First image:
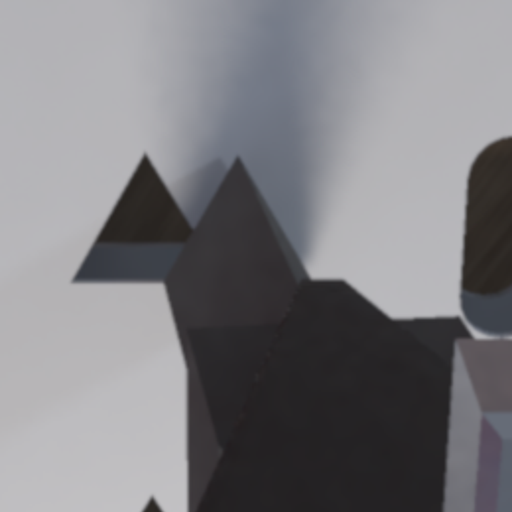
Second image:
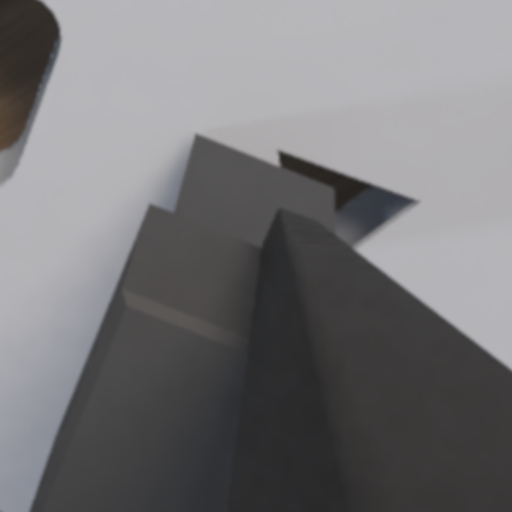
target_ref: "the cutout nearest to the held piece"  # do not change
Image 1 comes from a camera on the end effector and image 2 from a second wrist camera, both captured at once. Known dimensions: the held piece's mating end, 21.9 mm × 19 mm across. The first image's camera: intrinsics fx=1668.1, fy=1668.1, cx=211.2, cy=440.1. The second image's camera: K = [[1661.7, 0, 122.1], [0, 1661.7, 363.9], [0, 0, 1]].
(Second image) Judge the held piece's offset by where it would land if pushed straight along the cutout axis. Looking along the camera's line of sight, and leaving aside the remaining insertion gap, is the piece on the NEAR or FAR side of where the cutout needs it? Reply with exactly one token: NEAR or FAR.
NEAR
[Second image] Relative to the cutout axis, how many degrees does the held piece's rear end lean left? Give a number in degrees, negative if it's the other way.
+5
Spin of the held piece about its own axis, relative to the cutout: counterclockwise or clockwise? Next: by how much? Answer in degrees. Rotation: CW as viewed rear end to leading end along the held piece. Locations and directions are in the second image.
0 deg
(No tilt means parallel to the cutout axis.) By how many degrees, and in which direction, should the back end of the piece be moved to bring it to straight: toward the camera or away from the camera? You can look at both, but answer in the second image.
5°, away from the camera
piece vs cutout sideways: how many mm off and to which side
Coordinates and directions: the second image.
11.3 mm, left
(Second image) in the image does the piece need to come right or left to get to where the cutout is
right
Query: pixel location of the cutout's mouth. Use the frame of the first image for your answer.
(147, 240)
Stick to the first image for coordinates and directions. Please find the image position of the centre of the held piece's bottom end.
(237, 238)
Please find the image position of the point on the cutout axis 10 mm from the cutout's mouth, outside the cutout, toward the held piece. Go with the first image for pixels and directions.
(144, 263)
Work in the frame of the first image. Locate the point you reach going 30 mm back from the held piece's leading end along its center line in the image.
(268, 316)
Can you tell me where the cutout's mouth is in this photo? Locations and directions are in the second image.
(331, 215)
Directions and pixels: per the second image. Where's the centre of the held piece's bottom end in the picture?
(248, 199)
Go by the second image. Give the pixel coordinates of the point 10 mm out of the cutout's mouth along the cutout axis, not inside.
(339, 239)
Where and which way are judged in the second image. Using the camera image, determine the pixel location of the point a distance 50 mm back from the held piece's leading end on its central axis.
(232, 316)
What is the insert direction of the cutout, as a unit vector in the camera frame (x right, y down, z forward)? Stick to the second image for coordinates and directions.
[0.00, -0.43, 0.90]
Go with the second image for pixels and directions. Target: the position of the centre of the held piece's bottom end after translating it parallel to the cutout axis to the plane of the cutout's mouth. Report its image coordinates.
(247, 193)
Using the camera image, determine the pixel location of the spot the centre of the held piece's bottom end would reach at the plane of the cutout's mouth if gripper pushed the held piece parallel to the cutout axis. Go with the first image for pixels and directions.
(237, 232)
